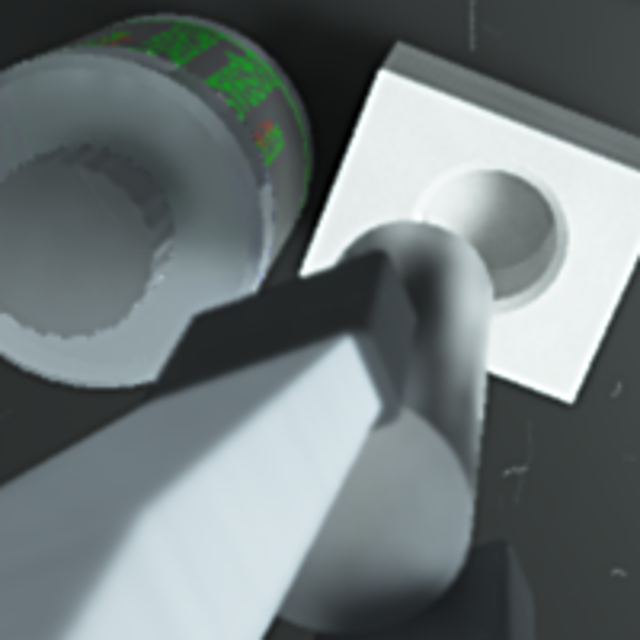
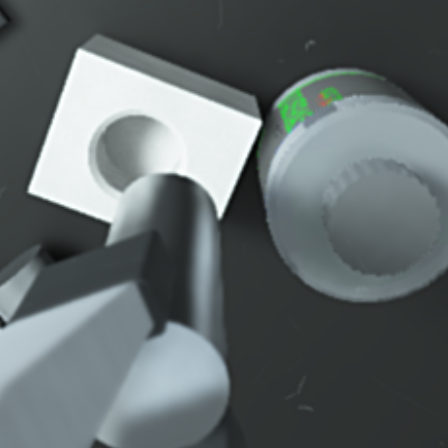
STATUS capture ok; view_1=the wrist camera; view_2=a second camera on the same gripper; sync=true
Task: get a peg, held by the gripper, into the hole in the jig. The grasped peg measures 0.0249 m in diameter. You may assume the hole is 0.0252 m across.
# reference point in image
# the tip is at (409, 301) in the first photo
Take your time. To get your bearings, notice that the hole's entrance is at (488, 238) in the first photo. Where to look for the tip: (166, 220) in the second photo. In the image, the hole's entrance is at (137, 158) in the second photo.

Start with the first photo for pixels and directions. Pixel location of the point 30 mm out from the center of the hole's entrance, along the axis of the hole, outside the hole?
(485, 294)
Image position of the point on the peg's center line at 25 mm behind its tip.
(390, 360)
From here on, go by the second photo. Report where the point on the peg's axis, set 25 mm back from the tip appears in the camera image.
(162, 268)
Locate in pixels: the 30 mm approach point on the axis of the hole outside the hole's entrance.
(126, 190)
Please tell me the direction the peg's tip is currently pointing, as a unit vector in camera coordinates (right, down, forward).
[-0.03, -0.32, 0.95]
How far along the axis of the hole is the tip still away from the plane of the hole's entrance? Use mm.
42.7 mm
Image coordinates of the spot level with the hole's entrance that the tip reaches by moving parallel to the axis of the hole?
(175, 169)
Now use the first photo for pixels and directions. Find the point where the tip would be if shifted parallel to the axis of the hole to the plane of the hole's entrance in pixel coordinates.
(428, 220)
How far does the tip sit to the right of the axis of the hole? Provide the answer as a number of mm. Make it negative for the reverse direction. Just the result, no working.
-11.3
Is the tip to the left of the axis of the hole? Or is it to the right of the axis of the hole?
Left
